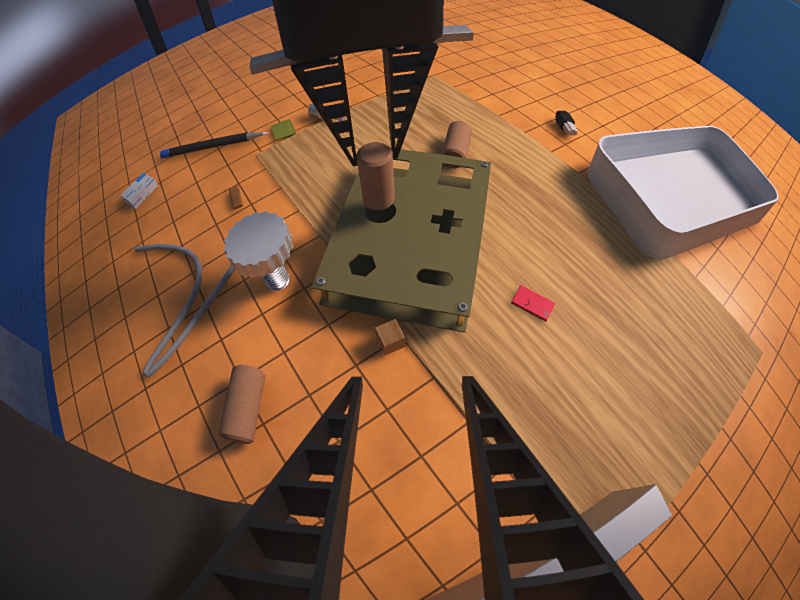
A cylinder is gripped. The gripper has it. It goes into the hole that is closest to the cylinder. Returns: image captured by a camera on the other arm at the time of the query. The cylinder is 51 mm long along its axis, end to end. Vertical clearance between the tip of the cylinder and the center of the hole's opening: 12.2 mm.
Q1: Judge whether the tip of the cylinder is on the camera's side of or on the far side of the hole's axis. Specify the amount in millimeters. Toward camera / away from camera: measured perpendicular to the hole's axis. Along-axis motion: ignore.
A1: 1.2 mm to the far side
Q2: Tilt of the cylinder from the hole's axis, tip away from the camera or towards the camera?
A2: Away
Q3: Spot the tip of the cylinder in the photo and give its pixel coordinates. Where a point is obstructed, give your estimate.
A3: (378, 199)
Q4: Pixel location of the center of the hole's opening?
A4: (380, 211)
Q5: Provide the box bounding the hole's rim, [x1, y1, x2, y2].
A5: [364, 199, 396, 223]
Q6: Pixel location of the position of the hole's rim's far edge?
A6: (379, 199)
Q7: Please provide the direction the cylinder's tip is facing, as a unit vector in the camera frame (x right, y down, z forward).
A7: [0.02, 0.43, 0.90]
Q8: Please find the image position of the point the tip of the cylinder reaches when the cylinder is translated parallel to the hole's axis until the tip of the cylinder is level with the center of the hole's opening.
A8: (380, 209)
